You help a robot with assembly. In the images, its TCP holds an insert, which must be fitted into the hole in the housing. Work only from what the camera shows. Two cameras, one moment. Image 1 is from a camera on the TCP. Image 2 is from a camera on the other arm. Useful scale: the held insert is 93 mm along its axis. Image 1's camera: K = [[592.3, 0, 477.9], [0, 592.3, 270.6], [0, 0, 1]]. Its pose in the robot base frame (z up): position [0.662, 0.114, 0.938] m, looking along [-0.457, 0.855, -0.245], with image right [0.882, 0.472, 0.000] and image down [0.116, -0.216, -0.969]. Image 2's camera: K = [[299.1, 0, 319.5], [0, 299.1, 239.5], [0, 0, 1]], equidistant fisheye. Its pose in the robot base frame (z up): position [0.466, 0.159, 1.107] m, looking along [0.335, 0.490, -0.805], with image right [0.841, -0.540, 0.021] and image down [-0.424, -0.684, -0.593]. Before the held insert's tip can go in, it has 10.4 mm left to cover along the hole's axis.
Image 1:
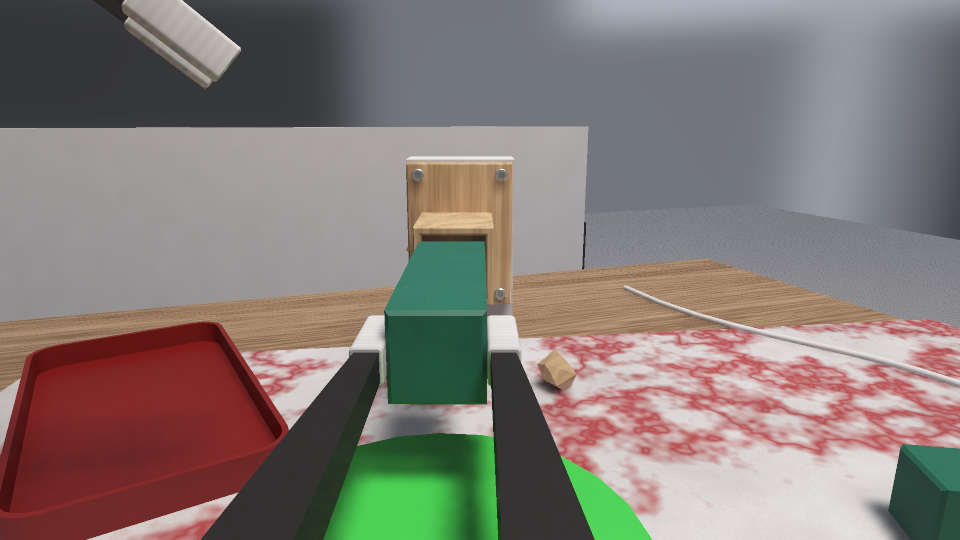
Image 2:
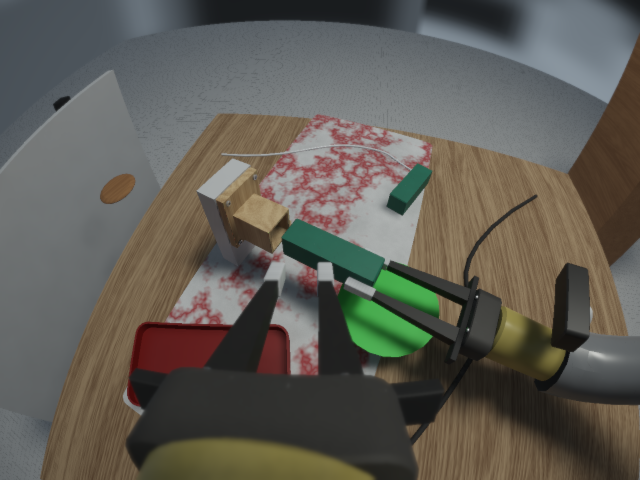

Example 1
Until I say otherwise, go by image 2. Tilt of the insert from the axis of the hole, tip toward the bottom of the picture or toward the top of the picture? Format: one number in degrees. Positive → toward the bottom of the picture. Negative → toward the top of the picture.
0
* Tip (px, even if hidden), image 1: (452, 272)
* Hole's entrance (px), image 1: (453, 267)
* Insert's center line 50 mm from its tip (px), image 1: (445, 309)
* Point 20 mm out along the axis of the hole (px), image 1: (451, 279)
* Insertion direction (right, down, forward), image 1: [0.00, -0.25, 0.97]
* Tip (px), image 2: (289, 235)
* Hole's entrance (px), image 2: (280, 231)
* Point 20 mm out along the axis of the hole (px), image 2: (297, 239)
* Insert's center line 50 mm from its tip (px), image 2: (335, 257)
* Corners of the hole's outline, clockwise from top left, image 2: (287, 213), (288, 230), (274, 249), (270, 232)
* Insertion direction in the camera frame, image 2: [-0.87, -0.40, 0.27]
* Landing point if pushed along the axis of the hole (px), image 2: (280, 231)
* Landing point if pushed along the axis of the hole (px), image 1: (453, 266)

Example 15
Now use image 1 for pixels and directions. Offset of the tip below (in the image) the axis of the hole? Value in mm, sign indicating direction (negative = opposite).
-0.2
